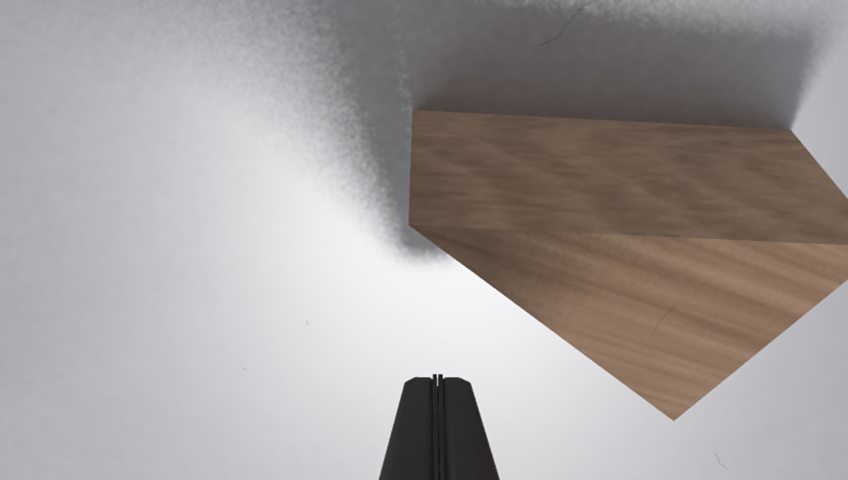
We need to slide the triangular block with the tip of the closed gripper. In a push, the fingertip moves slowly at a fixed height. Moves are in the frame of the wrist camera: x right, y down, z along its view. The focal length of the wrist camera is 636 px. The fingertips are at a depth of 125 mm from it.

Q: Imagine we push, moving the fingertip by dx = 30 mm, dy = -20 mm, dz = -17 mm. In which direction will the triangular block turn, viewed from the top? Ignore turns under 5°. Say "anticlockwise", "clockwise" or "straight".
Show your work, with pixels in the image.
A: The push goes from (436, 390) to (619, 297).
In the image, it goes mostly right.
The center of mass is at (635, 243). Projected to the push's height, it's at (649, 281).
The push's line passes through the center of mass.
Pushing right, through the center of mass, slides it with almost no turn.
Answer: straight

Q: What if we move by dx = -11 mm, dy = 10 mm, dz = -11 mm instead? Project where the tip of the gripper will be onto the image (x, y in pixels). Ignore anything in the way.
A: (379, 462)

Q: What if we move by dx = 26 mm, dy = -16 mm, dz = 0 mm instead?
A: (569, 310)

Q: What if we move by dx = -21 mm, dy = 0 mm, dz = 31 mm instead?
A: (350, 361)
